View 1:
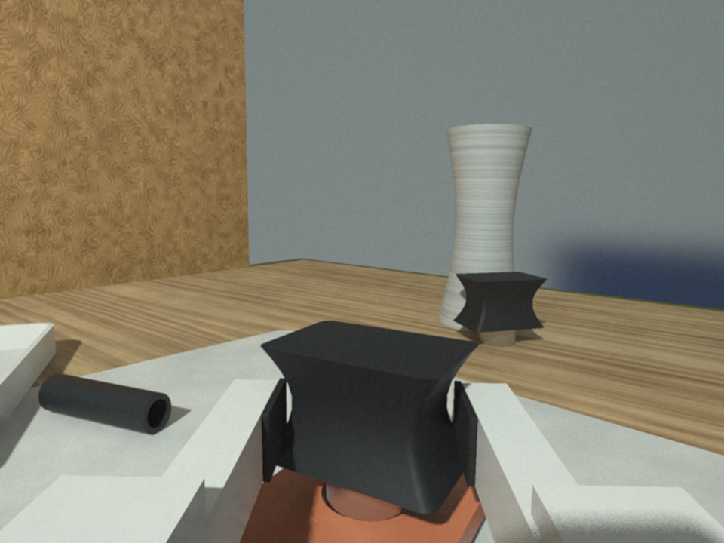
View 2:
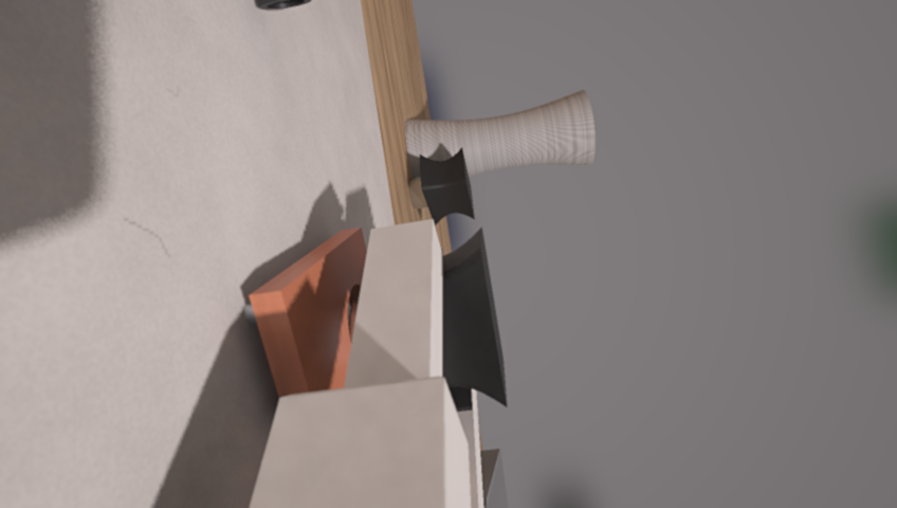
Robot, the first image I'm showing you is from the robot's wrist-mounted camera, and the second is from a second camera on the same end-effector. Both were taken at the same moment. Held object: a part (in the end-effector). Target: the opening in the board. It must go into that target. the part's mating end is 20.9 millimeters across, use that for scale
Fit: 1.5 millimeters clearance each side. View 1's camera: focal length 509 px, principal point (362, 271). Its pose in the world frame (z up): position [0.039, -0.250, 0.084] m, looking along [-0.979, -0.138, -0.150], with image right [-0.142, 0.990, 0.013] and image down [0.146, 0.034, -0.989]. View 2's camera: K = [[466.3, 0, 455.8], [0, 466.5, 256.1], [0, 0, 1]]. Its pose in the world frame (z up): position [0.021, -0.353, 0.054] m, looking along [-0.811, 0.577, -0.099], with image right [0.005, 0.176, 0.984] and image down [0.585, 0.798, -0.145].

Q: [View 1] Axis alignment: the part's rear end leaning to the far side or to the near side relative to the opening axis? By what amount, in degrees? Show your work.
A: If it were straight, the part would be seen about 58° from end-on
It's seen about 58° from end-on
Its rear end leans 58 - 58 = 0°
So: 0°

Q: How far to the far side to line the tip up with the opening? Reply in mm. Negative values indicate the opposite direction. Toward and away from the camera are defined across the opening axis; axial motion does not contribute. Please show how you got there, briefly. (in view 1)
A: View 1: tip at (368, 495), opening at (369, 490)
View 2: tip at (362, 330), opening at (362, 324)
Let g be the gap along the axis, d the offset away from view 1's camera, and s the offset to the right in view 1
s ≈ 0.0 mm
In view 1 it looks -1.0 mm out along the axis: 0.85 g + 0.53 d = -1.0
In view 2 it looks 1.8 mm across the axis (down is positive): -0.75 d + 0.66 s = 1.8
Solving: g = 0.3 mm, d = -2.4 mm
So: 2.4

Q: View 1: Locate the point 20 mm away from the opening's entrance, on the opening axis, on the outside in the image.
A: (370, 415)

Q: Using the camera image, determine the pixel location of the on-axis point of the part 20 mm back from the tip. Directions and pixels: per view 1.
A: (369, 418)

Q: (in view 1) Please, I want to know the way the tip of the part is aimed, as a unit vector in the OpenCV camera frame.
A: [-0.01, 0.99, 0.15]

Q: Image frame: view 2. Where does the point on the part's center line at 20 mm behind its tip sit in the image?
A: (430, 321)

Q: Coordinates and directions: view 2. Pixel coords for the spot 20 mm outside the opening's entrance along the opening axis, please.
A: (429, 315)

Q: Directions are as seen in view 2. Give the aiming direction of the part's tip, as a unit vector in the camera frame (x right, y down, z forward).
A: [-0.98, 0.15, 0.10]

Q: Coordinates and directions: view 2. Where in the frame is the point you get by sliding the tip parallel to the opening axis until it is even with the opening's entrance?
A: (361, 330)

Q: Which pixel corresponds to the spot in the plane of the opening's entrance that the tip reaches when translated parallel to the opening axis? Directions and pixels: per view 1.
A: (368, 496)

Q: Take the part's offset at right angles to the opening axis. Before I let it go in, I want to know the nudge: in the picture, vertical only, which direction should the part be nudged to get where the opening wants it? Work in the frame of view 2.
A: Up
